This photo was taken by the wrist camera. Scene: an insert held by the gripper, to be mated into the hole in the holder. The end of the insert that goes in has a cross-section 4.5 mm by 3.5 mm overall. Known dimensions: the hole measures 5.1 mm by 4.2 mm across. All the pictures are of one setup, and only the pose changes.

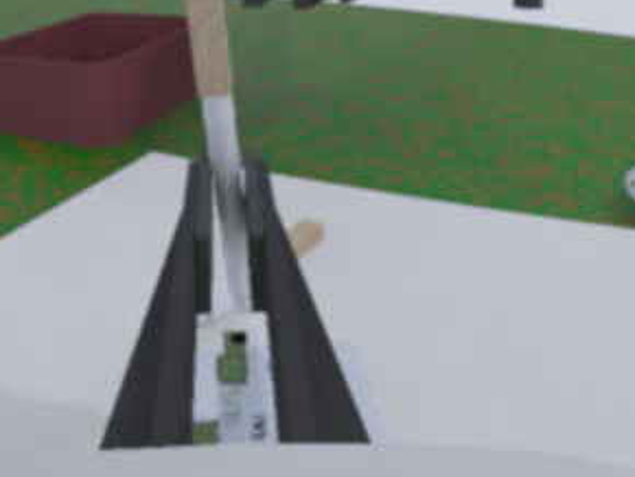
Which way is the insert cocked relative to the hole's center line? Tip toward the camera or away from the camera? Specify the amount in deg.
0°

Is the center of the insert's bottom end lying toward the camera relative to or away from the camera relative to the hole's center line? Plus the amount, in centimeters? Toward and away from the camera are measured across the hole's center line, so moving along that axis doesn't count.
0.0 cm

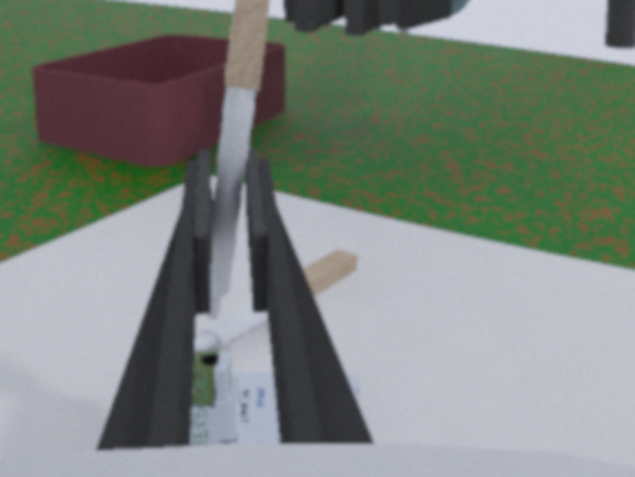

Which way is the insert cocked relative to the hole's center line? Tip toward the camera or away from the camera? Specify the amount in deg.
Toward, 3°

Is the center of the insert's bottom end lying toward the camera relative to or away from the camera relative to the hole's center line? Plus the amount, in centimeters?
Away, 0.2 cm

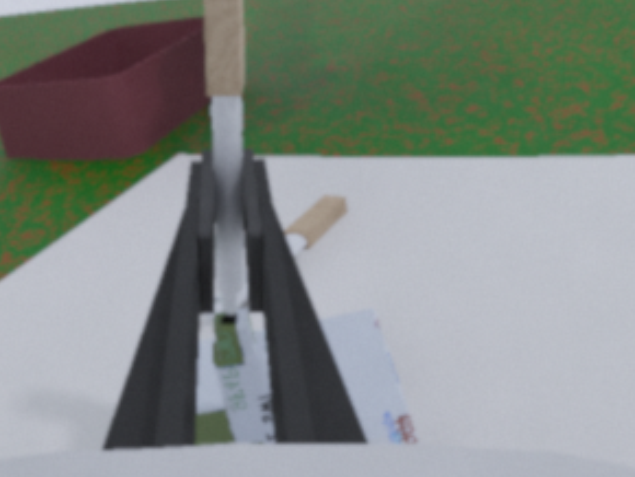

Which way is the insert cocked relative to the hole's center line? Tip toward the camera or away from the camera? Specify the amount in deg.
Away, 3°

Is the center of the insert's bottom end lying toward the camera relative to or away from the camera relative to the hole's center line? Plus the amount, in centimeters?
Away, 0.1 cm

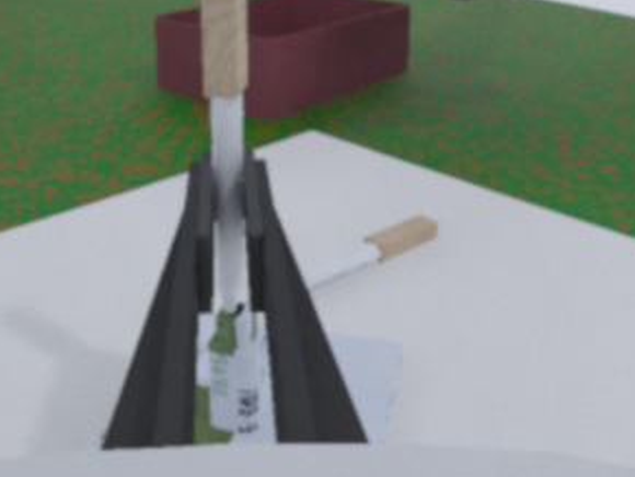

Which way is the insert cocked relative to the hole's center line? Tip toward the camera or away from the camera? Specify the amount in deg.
Away, 2°

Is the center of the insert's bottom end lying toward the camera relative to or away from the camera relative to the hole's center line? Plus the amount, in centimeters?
Toward, 0.3 cm

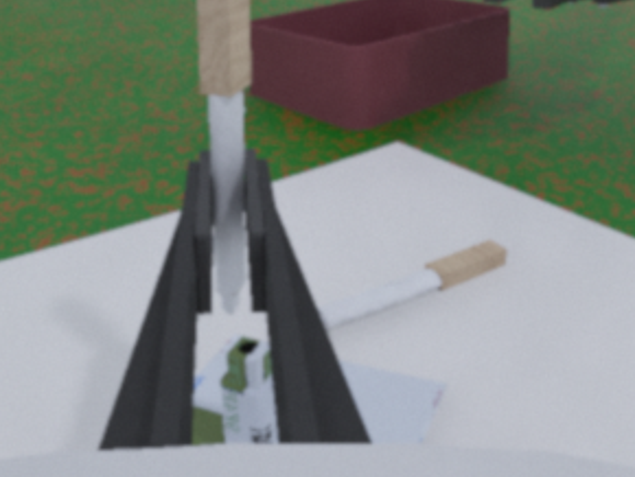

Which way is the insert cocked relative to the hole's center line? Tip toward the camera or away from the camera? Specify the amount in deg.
0°

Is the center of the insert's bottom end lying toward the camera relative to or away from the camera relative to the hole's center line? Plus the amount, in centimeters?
Away, 0.4 cm

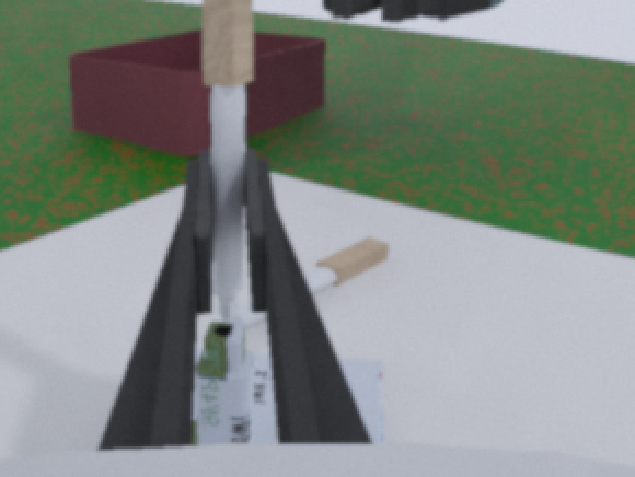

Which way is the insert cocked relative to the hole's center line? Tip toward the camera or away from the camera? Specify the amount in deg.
Toward, 4°

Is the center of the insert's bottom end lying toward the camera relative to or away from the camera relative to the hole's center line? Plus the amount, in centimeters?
Away, 0.4 cm

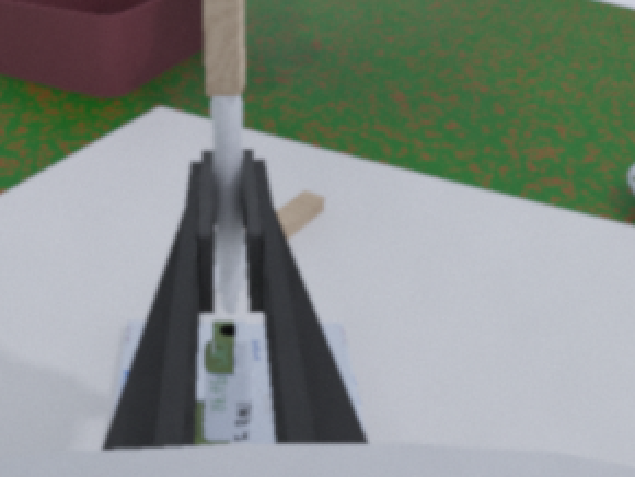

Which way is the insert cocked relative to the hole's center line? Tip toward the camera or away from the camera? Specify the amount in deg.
Toward, 5°

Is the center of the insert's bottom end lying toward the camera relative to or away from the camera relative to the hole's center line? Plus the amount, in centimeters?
Toward, 0.4 cm

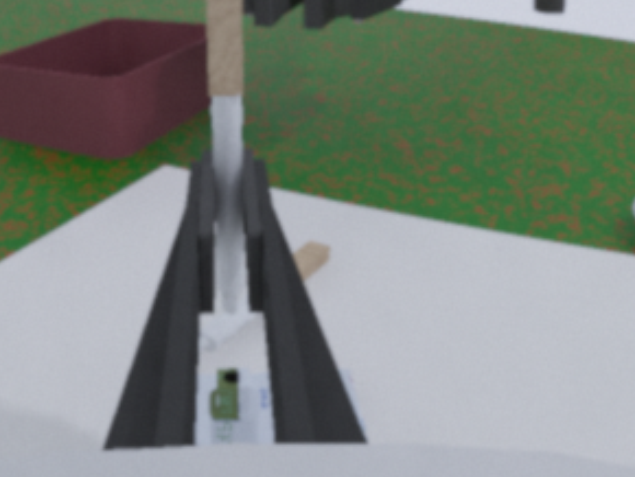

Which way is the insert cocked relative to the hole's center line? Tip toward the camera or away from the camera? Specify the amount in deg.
0°

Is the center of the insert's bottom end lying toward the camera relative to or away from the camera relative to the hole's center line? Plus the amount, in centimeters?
0.0 cm
